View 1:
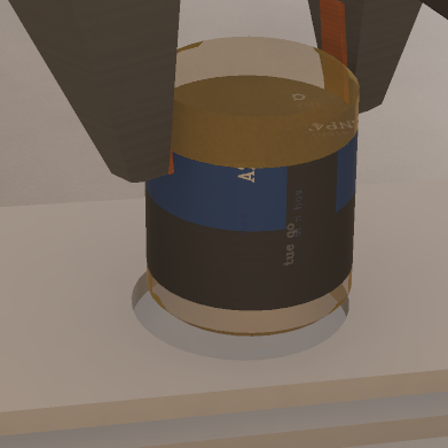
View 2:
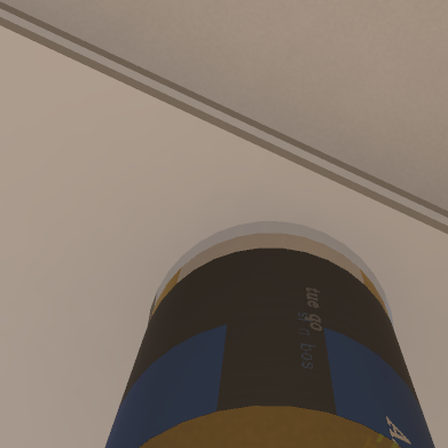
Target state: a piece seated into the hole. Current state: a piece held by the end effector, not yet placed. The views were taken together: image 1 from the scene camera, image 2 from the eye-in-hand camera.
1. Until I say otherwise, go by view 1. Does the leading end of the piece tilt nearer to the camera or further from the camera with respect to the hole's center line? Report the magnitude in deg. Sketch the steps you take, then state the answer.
Leading end at [250, 287]
30 mm back along its center line: [251, 150]
If it were straight, that would be at [256, 152]
The difference has a component of 1.7 px further from the camera
At about 2.52 px/mm, that's 1.7 / 2.52 = 0.7 mm
Its tail end leans asin(0.7 / 30) = 1° that way, so its leading end points nearer to the camera
Final answer: 1 deg nearer
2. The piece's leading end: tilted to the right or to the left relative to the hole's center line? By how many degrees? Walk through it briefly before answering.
Leading end at [250, 287]
30 mm back along its center line: [251, 150]
If it were straight, that would be at [256, 152]
The difference has a component of 4.3 px to the left
At about 5.39 px/mm, that's 4.3 / 5.39 = 0.8 mm
Its tail end leans asin(0.8 / 30) = 2° that way, so its leading end points to the right
Final answer: 2 deg right
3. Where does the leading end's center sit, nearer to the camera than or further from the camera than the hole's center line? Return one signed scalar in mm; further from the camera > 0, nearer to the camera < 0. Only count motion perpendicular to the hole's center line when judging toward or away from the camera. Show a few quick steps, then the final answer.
View 1: leading end at [250, 287], hole at [241, 299]
View 2: leading end at [270, 341], hole at [270, 340]
Let g be the gap along the axis, d the offset away from view 1's camera, and s the offset to the right in view 1
s ≈ 1.6 mm
In view 1 it looks 2.4 mm out along the axis: 0.84 g + 0.54 d = 2.4
In view 2 it looks -0.1 mm across the axis (right is positive): -0.6 d - 0.8 s = -0.1
Solving: g = 4.1 mm, d = -2.0 mm
Final answer: -2.0
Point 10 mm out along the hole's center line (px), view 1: [243, 256]
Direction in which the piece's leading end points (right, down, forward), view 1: [-0.08, 0.87, 0.48]
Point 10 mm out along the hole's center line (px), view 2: [270, 381]
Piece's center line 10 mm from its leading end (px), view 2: [270, 387]
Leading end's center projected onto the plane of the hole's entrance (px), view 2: [270, 326]
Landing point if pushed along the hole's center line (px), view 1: [249, 305]
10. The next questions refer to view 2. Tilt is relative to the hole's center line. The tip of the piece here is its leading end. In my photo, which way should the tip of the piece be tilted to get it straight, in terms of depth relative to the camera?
Away from the camera
